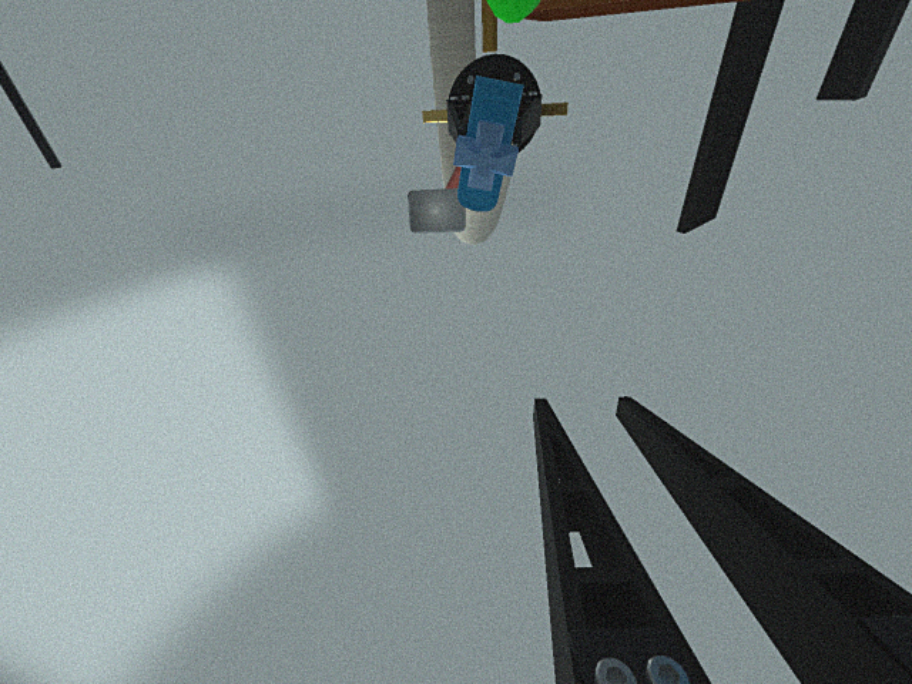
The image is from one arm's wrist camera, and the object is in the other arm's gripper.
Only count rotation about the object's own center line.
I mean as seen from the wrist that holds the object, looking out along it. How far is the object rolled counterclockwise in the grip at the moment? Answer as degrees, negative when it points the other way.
13
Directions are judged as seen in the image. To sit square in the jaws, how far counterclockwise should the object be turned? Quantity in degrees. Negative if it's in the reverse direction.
13
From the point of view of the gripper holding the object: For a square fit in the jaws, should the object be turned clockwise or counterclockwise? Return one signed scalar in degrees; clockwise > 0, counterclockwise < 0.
13
